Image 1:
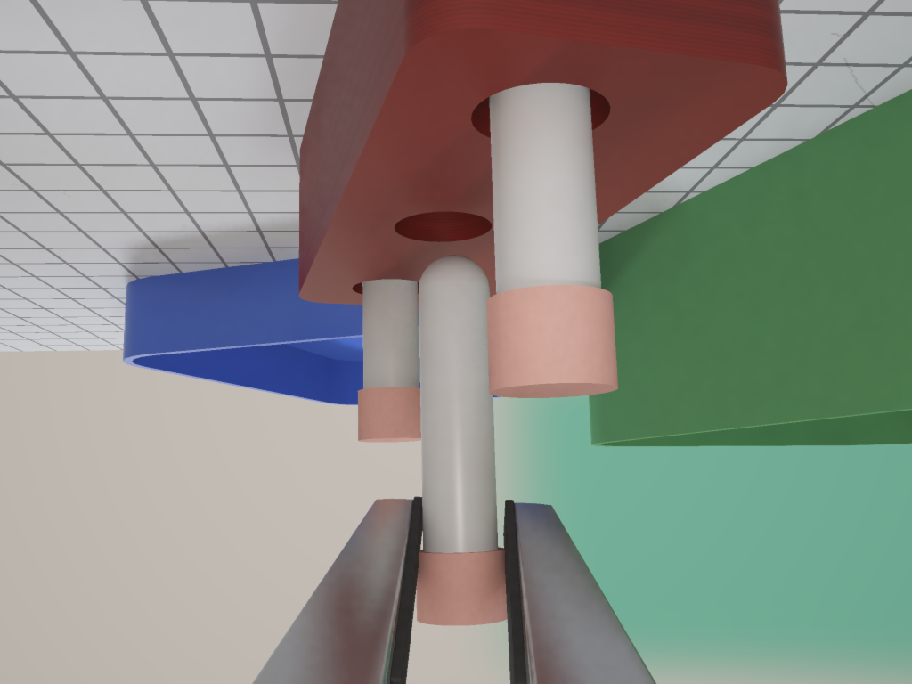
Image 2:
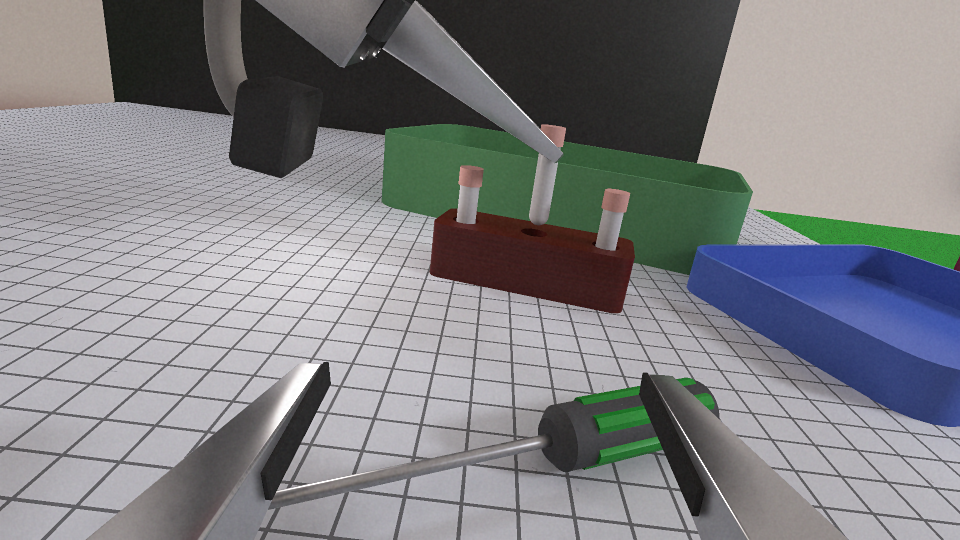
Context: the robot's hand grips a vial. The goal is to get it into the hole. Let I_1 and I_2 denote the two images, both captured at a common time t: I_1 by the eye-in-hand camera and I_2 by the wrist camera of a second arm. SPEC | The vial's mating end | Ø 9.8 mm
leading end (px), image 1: (453, 256)
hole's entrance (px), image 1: (443, 227)
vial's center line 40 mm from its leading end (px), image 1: (460, 553)
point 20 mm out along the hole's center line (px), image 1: (446, 371)
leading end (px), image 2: (537, 224)
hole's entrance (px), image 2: (534, 232)
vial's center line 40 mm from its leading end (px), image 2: (550, 143)
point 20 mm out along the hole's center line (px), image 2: (540, 193)
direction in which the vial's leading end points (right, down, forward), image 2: [-0.12, 0.93, 0.35]
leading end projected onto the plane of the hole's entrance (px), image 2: (536, 232)
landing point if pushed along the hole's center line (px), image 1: (452, 230)
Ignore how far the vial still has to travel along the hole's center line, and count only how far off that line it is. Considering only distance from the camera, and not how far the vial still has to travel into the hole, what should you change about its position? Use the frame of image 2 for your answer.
Move it closer to the camera
